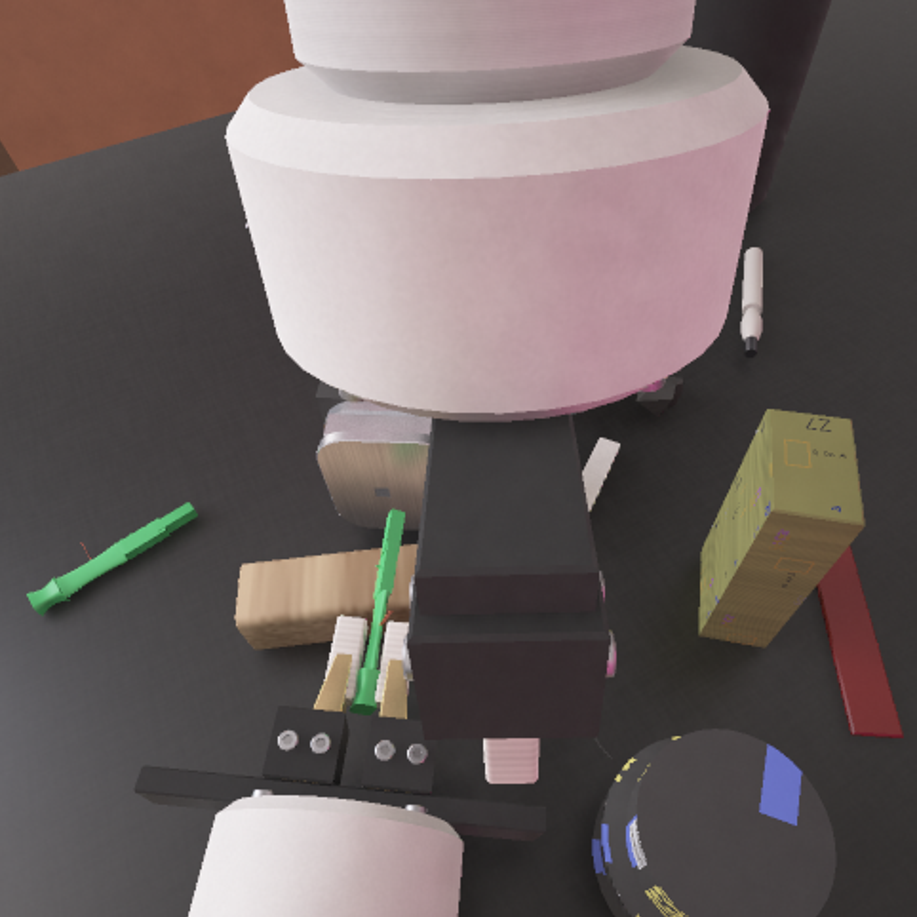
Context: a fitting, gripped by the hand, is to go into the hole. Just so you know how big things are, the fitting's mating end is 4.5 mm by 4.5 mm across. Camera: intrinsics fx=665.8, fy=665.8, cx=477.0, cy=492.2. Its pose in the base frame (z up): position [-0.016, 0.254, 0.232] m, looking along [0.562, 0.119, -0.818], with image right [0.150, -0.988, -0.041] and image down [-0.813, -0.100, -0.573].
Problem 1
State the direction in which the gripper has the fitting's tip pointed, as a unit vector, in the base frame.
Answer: [1.00, 0.08, 0.00]

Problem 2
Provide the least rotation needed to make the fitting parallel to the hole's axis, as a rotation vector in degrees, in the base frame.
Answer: [0, 0, 0]

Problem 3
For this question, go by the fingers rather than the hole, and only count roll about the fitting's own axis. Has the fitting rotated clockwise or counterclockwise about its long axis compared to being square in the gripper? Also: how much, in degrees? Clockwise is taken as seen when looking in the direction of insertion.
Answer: Hard to tell from this view: probably between 62° clockwise and 3° clockwise. A closer look or another angle would help.

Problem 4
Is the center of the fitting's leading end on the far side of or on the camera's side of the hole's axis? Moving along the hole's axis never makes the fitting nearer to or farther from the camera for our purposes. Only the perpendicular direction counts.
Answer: camera's side

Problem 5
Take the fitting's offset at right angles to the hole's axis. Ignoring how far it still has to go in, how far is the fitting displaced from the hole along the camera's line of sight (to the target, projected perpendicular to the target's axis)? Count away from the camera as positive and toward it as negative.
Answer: -6 mm

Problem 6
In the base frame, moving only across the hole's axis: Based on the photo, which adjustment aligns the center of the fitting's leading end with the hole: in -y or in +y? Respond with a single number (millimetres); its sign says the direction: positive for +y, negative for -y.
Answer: 7

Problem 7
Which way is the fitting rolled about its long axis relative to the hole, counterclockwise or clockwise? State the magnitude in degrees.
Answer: Unclear from this view: probably between 42° clockwise and 17° counterclockwise. I'd look again from closer, or from another side.

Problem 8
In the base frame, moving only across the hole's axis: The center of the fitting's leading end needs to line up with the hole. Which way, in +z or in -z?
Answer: -z

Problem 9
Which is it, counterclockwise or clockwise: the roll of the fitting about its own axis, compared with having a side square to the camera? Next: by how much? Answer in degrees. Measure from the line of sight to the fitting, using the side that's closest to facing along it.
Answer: Hard to tell from this view: probably between 61° clockwise and 1° clockwise. I'd look again from closer, or from another side.

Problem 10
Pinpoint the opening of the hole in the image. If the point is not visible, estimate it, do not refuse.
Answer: [382, 492]

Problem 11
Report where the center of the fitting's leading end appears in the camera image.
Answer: [396, 513]

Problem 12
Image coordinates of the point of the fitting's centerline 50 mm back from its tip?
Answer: [370, 664]

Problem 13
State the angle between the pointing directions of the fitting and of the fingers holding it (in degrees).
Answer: 0°

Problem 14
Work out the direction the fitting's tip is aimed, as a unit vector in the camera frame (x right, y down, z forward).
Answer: [0.08, -0.82, 0.57]

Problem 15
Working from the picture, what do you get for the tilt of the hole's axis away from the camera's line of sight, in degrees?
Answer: 56°

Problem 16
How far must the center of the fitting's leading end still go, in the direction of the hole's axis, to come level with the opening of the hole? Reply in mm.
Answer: 11 mm

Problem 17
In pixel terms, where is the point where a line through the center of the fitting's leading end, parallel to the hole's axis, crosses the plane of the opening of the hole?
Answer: [401, 486]

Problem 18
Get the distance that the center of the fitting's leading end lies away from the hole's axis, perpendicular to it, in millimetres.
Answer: 8 mm
